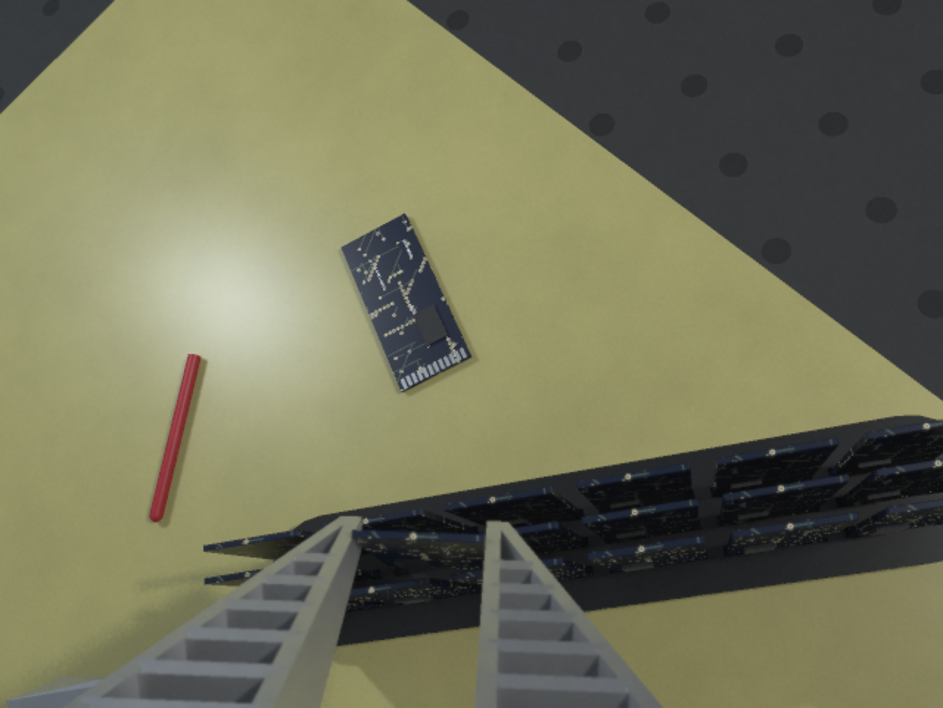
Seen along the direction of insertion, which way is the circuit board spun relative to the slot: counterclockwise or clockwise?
It's spun clockwise.
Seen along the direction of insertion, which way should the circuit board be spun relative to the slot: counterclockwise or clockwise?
It should be spun counterclockwise.
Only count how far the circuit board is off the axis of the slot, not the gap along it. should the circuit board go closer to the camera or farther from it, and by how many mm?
farther from the camera, 9.9 mm
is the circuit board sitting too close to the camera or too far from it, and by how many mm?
too close to the camera, 9.9 mm
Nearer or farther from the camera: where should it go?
farther
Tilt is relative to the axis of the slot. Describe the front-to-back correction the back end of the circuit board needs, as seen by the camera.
Leaning away from the camera
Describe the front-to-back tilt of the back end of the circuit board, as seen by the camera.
Leaning toward the camera
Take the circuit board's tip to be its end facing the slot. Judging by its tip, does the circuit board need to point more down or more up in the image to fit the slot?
up
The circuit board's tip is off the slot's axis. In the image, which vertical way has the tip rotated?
Down
